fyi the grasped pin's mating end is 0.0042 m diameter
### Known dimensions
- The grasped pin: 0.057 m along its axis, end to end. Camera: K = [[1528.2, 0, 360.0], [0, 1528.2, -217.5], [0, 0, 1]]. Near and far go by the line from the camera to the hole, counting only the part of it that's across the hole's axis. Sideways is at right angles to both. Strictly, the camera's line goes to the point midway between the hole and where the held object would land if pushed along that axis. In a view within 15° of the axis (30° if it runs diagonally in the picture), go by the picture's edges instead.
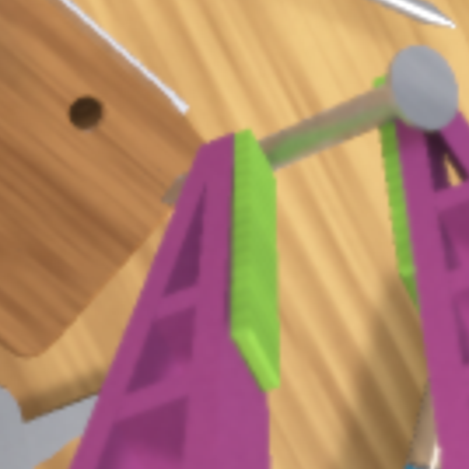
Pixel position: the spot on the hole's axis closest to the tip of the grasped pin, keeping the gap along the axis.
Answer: (99, 137)
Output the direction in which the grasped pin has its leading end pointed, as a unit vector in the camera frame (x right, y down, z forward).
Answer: [-0.59, 0.41, 0.70]
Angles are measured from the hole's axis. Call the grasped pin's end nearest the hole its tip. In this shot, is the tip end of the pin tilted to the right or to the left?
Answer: It's tilted to the left.
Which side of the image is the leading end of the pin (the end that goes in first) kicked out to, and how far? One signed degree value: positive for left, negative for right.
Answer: 31°
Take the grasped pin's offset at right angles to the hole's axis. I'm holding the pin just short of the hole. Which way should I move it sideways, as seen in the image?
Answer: Left.
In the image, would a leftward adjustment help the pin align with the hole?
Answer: Yes
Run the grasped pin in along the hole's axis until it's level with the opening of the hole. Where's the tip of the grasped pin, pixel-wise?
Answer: (145, 173)
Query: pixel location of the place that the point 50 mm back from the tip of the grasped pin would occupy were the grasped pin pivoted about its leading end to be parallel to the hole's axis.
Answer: (254, 350)
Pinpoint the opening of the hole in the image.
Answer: (85, 113)
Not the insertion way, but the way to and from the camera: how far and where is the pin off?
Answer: 12.1 mm too far from the camera
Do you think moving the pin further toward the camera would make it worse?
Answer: No
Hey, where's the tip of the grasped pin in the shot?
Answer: (162, 200)
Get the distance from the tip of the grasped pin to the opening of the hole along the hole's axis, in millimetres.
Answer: 12.5 mm
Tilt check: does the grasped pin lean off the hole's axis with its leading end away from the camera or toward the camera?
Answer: Away
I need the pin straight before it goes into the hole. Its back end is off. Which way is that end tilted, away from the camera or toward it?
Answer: Toward the camera.
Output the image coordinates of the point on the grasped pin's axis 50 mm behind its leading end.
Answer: (386, 103)
